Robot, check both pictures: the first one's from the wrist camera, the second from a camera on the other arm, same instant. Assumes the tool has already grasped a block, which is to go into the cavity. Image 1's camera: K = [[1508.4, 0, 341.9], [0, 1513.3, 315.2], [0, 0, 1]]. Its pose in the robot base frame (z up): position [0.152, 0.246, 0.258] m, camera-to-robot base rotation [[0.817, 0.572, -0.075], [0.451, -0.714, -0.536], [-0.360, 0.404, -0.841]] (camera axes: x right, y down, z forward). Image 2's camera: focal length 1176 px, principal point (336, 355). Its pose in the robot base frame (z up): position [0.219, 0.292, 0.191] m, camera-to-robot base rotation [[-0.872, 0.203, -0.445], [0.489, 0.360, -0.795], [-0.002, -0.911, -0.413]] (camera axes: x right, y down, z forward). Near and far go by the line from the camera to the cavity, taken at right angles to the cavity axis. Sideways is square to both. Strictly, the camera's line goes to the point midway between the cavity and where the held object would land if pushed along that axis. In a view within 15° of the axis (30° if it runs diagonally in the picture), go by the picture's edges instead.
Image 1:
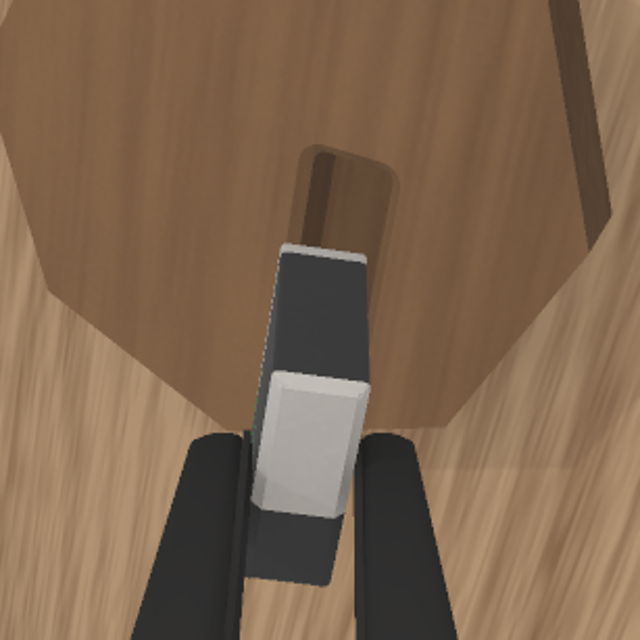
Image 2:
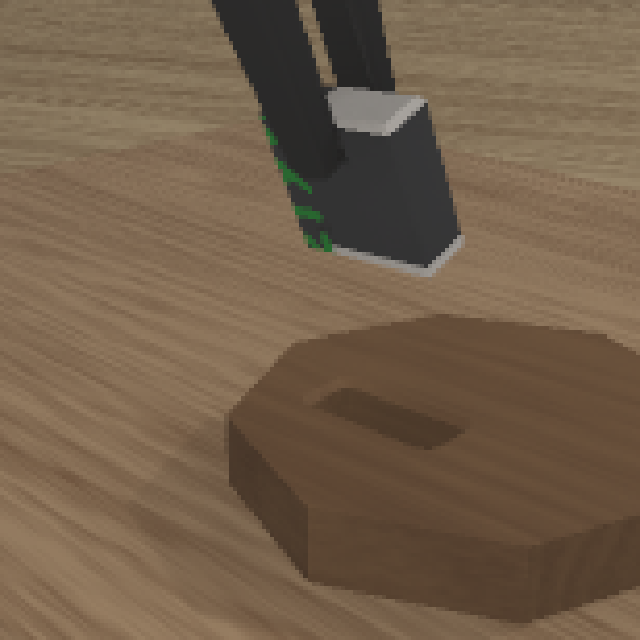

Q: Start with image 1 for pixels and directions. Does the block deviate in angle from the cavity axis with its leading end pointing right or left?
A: Left
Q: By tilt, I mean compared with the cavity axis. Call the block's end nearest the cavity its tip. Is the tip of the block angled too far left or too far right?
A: Too far left
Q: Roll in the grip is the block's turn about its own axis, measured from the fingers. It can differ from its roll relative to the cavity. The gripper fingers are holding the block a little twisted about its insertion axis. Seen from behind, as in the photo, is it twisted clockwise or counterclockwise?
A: Clockwise
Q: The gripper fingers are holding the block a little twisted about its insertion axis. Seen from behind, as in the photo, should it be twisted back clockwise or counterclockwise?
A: Counterclockwise
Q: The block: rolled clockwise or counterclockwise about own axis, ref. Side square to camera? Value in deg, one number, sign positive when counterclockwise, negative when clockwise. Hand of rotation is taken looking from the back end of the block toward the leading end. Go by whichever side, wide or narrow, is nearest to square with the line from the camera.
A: -7
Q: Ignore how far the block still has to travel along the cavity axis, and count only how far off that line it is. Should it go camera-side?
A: No.
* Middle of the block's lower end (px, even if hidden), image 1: (307, 342)
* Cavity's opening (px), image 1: (334, 257)
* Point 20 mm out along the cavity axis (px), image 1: (265, 328)
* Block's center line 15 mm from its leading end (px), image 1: (304, 434)
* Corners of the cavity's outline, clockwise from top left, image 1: (311, 152), (390, 176), (357, 356), (282, 331)
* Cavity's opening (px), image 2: (385, 410)
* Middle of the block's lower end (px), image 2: (384, 249)
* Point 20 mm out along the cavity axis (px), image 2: (387, 288)
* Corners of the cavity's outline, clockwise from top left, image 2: (307, 398), (348, 378), (467, 423), (427, 446)
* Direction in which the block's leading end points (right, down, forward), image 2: [0.28, 0.74, 0.61]
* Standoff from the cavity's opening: 29.5 mm
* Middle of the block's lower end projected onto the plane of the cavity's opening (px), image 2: (381, 441)
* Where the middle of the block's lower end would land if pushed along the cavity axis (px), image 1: (406, 232)
